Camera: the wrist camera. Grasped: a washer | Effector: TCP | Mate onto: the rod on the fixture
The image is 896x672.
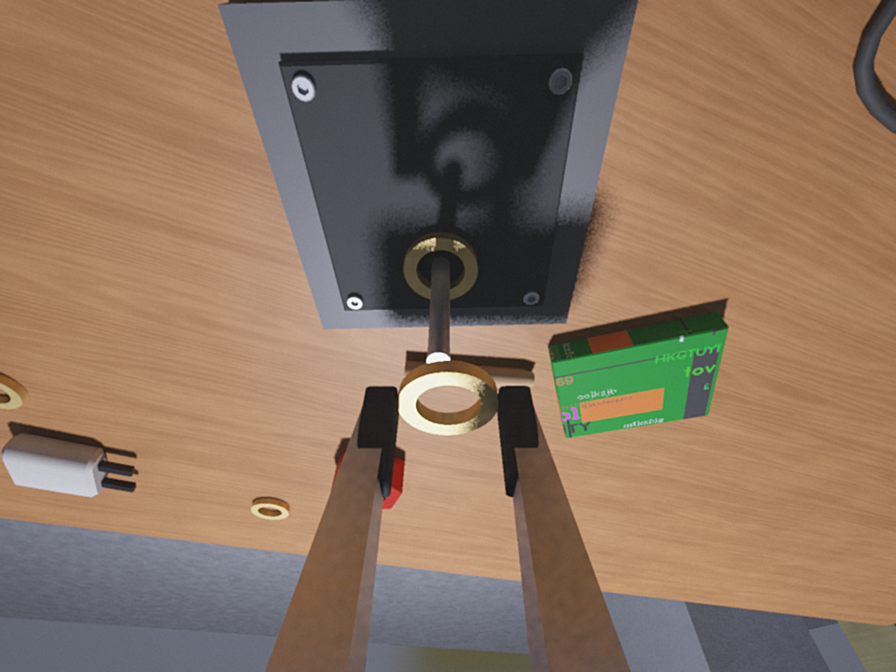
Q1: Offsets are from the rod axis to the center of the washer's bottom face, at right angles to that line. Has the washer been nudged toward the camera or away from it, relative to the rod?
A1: Away from it
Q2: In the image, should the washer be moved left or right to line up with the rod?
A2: Left
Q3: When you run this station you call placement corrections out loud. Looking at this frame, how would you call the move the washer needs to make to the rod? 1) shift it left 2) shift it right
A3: 1
